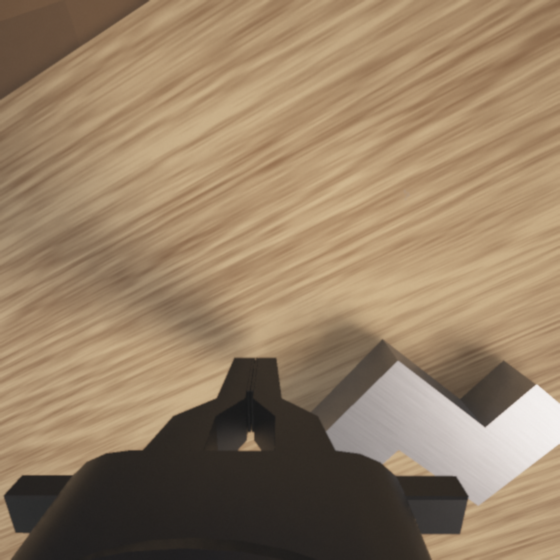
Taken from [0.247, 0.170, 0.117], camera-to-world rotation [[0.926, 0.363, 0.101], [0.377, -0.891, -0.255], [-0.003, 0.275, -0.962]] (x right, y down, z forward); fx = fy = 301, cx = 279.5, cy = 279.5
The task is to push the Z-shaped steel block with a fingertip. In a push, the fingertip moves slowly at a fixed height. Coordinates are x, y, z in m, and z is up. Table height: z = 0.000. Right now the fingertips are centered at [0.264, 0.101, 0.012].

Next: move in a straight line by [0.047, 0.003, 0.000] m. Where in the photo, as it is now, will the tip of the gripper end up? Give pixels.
[364, 408]

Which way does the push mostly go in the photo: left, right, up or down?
right

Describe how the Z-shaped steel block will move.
It slides along with almost no turn.

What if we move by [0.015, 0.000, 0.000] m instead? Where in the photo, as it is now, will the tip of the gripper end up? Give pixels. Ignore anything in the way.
[290, 388]
